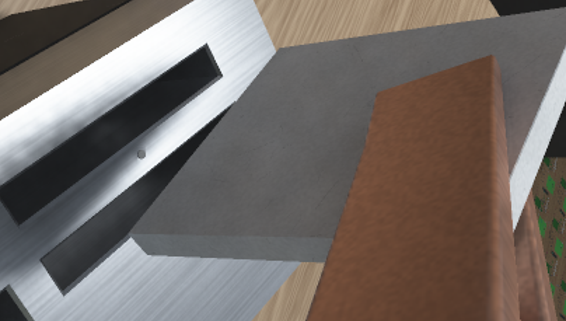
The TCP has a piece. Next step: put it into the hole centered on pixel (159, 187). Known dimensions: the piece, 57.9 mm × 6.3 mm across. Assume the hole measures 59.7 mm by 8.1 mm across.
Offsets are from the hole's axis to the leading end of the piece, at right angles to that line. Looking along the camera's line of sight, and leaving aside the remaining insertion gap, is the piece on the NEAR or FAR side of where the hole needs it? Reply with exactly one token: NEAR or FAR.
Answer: FAR

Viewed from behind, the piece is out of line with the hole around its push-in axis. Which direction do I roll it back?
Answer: Clockwise

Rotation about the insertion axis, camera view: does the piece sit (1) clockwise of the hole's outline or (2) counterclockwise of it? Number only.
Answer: 2

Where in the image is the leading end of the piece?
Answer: [219, 141]

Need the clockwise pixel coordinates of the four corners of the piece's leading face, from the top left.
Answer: [278, 48], [291, 68], [146, 255], [127, 233]

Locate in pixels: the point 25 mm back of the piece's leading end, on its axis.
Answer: [307, 135]

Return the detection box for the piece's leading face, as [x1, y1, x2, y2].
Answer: [127, 48, 291, 255]

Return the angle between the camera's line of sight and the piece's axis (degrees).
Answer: 43°

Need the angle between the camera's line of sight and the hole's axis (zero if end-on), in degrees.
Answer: 39°

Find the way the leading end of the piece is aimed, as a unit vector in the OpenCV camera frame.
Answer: [-0.85, 0.07, 0.52]

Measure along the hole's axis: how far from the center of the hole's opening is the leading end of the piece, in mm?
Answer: 18.2 mm

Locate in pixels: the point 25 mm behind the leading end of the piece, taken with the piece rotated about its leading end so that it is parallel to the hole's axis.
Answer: [307, 137]

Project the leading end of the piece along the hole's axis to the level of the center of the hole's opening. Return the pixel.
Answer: [162, 143]

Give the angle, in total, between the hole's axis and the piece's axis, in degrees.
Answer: 1°
